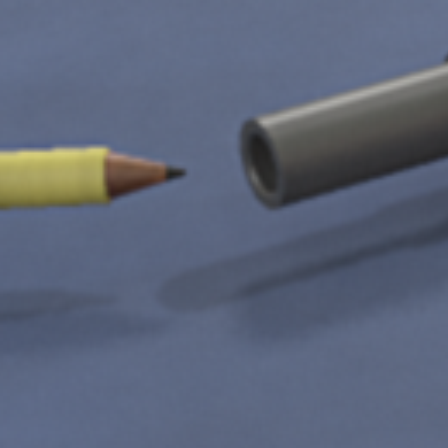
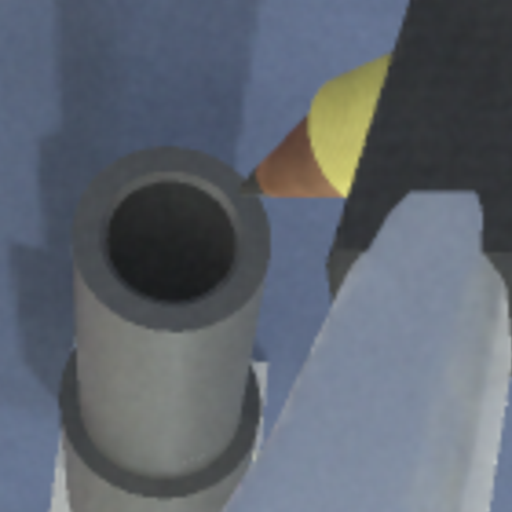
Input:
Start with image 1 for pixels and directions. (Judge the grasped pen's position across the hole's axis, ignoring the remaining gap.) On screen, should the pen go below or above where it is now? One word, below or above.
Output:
below
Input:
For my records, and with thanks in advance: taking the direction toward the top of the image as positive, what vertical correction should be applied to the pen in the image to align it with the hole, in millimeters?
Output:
-2.3 mm
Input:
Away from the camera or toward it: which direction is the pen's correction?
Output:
Toward the camera.
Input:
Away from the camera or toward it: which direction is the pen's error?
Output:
Away from the camera.
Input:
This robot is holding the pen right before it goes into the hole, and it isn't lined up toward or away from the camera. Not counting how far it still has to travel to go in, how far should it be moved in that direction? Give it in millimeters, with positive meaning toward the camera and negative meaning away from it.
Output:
+4.6 mm
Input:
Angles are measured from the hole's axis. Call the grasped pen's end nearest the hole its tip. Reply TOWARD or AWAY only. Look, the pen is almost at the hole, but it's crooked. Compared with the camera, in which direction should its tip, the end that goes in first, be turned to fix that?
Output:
AWAY
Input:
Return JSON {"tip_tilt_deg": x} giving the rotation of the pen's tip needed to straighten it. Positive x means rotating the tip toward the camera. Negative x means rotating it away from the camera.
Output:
{"tip_tilt_deg": -32.5}
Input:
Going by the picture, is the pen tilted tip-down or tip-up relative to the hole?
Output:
tip-down
